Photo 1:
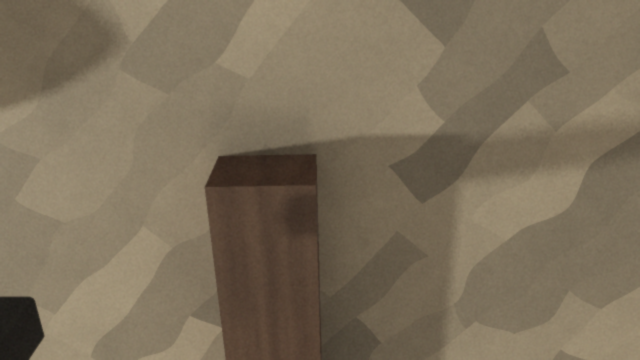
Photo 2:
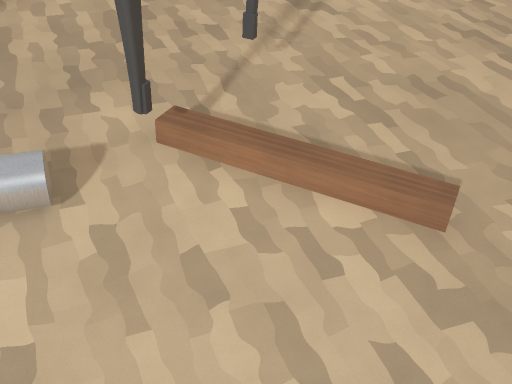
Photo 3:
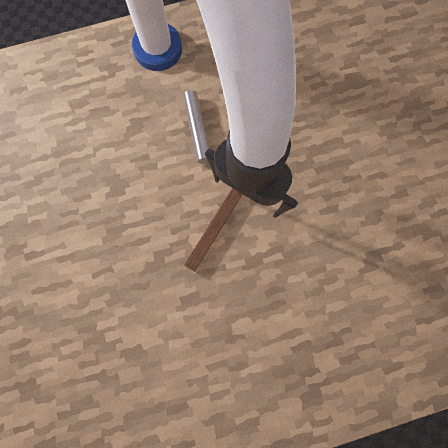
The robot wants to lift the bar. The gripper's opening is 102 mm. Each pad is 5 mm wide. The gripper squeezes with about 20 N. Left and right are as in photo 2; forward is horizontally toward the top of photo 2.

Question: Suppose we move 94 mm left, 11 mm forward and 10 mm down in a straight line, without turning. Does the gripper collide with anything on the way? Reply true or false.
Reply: false
